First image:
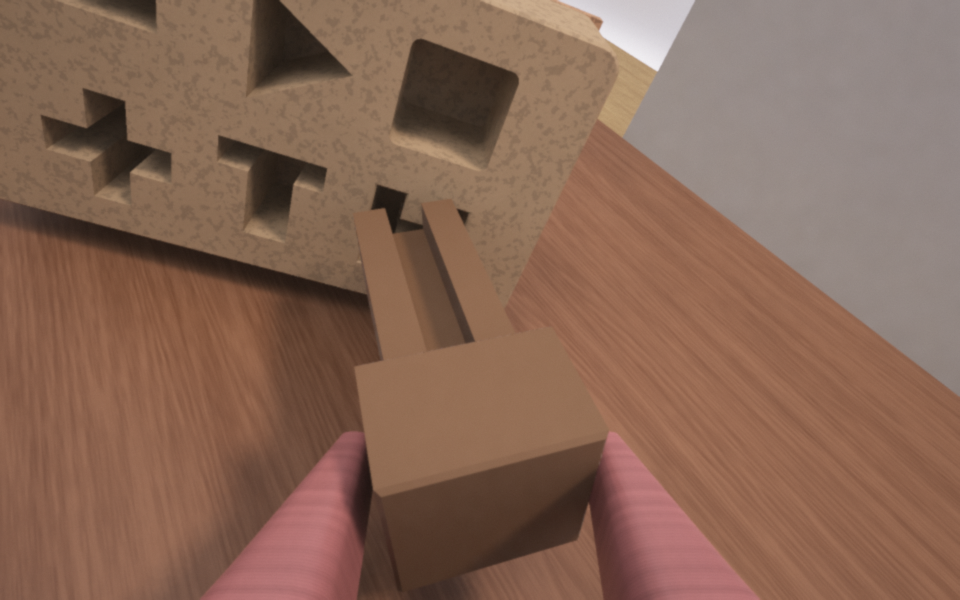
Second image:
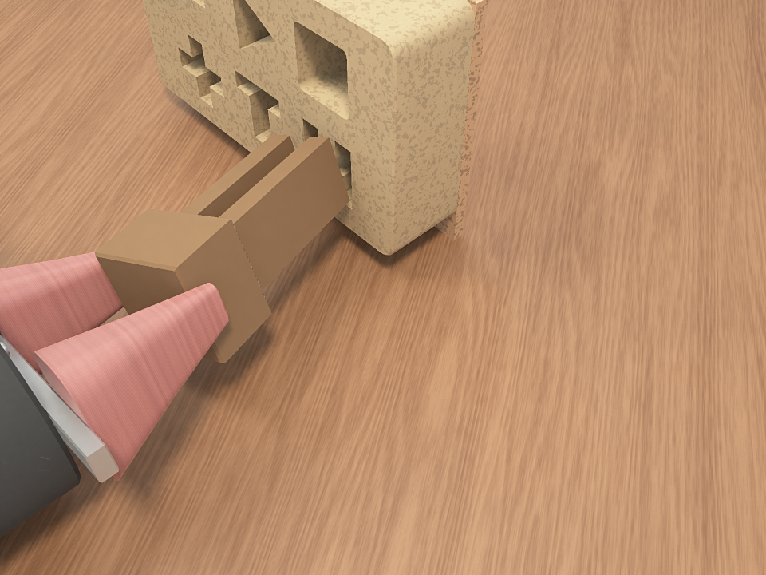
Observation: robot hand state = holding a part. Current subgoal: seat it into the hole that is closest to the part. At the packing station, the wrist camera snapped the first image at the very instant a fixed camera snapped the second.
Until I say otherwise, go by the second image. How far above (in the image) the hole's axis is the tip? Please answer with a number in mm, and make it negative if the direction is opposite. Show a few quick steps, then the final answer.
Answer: Tip at (312, 166), hole at (326, 164)
Gap along the axis ≈ 6.4 mm
Pushed straight in, it lands at (324, 159)
Its miss has a component of 5.0 px up in the image
Scale that way ≈ 2.42 px/mm
Offset = 5.0 / 2.42 = 2.1 mm
So: +2.1

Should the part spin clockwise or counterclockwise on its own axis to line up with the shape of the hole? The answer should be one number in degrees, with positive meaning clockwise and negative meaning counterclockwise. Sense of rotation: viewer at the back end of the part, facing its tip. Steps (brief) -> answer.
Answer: Across its tip, its midline runs from (302, 137) to (322, 194)
Matched to the hole, that would run from (311, 139) to (313, 192)
So it's rolled about 19° counterclockwise
So: +19

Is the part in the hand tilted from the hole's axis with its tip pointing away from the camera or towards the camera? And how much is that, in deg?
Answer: away, 13 degrees

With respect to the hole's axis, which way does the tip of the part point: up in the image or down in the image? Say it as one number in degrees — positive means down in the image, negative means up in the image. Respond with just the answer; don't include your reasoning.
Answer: -10
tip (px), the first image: (406, 243)
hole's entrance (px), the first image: (411, 238)
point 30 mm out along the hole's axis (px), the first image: (401, 294)
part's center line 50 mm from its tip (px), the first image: (442, 356)
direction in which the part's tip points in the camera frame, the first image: [-0.28, -0.64, 0.71]
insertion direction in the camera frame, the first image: [0.00, -0.63, 0.78]
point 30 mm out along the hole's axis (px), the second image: (270, 196)
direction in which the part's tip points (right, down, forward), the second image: [0.51, -0.61, 0.61]
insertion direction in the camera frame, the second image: [0.73, -0.51, 0.46]
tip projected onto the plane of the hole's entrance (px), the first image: (408, 233)
